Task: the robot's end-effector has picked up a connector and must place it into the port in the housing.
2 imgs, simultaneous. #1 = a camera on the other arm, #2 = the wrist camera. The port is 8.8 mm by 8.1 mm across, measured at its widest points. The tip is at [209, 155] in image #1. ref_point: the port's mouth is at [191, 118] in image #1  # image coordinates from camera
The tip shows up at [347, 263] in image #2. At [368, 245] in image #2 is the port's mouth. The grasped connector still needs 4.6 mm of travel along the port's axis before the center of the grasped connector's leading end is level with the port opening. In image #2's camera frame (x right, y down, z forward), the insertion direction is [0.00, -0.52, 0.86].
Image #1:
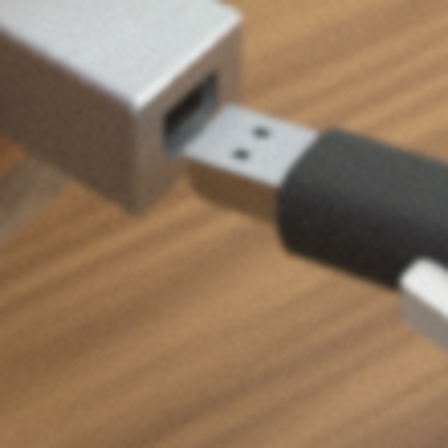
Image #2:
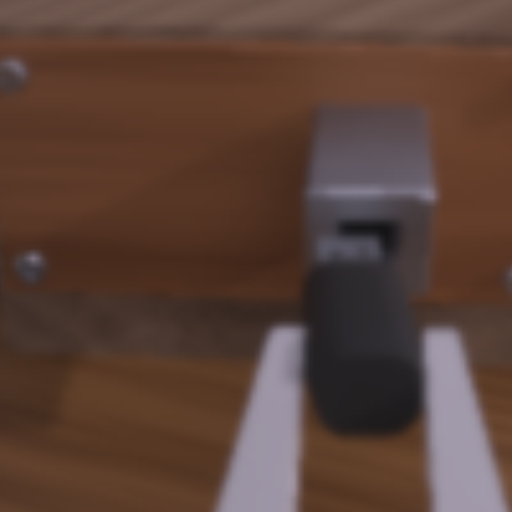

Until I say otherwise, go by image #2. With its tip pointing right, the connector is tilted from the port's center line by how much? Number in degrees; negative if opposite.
-4
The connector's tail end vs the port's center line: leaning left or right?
right
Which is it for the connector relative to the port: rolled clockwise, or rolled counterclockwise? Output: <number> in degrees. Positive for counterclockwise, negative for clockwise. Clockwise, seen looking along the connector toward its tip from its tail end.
1
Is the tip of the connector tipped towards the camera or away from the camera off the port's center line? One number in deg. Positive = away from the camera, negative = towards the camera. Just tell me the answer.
11
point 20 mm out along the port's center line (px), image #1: [351, 210]
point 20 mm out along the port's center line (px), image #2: [368, 328]
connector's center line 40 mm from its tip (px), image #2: [369, 396]
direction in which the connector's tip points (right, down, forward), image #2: [-0.08, -0.34, 0.94]
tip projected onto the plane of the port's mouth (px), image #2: [347, 245]
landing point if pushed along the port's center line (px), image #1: [173, 134]
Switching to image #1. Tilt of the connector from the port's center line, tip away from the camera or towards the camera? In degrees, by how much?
away, 7°
